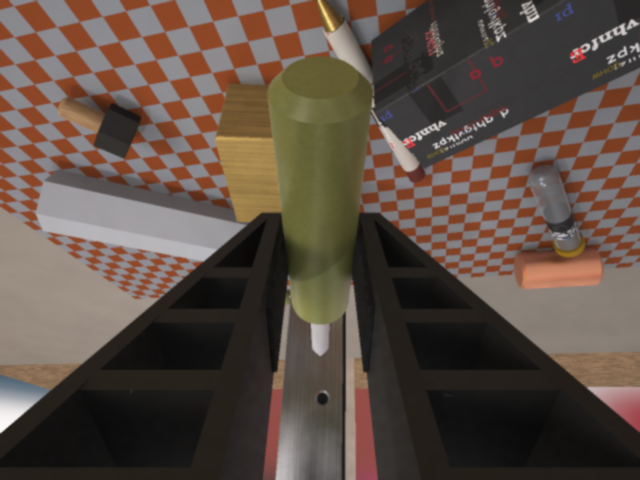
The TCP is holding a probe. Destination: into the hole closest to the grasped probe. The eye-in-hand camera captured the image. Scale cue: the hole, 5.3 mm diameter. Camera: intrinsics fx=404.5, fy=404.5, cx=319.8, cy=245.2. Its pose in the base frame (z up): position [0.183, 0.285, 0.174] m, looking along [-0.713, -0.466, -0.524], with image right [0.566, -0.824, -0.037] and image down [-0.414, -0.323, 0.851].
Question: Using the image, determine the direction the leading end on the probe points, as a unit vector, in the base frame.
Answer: [-0.82, -0.57, 0.08]
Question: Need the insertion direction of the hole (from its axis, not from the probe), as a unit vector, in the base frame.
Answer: [-0.82, -0.58, 0.00]
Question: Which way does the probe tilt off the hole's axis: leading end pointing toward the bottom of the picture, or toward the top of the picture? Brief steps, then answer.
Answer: Leading end at (320, 354)
50 mm back along its center line: (320, 265)
If it were straight, that would be at (316, 282)
The difference has a component of 17.4 px toward the top of the picture
At about 4.28 px/mm, that's 17.4 / 4.28 = 4.1 mm
Its rear end leans asin(4.1 / 50) = 5° that way, so its leading end points toward the bottom of the picture
Answer: down
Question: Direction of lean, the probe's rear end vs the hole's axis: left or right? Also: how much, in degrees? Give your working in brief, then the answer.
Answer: Leading end at (320, 354)
50 mm back along its center line: (320, 265)
If it were straight, that would be at (316, 282)
The difference has a component of 3.4 px right
At about 4.82 px/mm, that's 3.4 / 4.82 = 0.7 mm
Its rear end leans asin(0.7 / 50) = 1° that way, so its leading end points left
Answer: 1° right
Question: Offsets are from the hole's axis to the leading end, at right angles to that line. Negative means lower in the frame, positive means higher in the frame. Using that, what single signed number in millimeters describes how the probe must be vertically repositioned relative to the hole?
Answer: +1.7 mm
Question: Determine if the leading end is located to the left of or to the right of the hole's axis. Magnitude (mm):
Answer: 0.0 mm
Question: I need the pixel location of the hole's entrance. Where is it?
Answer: (322, 398)
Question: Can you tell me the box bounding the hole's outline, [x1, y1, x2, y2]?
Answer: [316, 392, 328, 404]
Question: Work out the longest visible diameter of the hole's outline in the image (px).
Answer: 12
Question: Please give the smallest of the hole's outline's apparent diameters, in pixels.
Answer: 11
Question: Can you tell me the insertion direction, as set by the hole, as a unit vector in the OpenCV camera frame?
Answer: [0.01, 0.52, 0.85]
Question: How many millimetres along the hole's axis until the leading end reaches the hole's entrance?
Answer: Hard to tell when looking along the axis: probably 58 to 79 mm. A look from the side would settle it.
